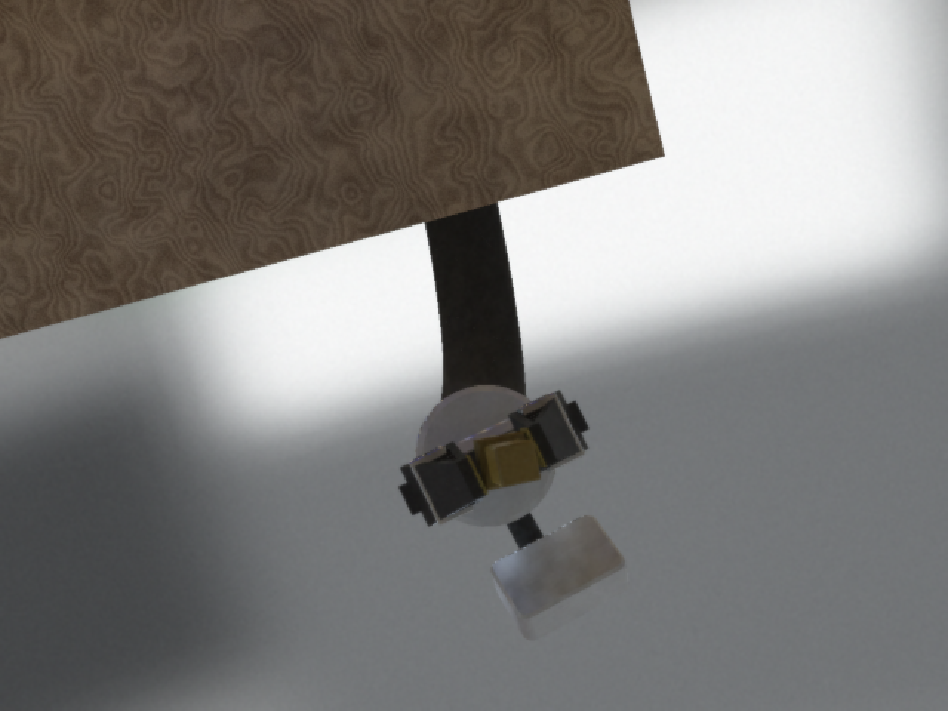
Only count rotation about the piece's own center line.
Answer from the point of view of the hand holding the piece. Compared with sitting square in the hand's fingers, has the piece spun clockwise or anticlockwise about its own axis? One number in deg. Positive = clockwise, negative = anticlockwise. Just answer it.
-14

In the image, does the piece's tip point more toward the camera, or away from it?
toward

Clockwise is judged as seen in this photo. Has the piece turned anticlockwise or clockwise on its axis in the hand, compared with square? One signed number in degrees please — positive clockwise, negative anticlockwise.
14

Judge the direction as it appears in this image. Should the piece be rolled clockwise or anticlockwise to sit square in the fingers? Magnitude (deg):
anticlockwise, 14 degrees
